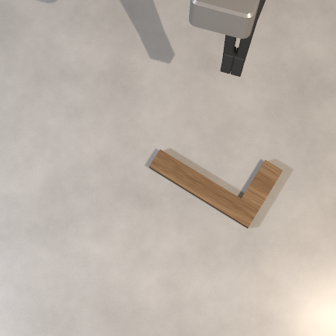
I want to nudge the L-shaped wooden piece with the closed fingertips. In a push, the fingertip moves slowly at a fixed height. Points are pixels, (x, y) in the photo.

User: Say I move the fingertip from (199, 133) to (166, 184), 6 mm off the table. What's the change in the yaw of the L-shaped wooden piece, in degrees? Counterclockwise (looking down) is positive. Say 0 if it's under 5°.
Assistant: 24
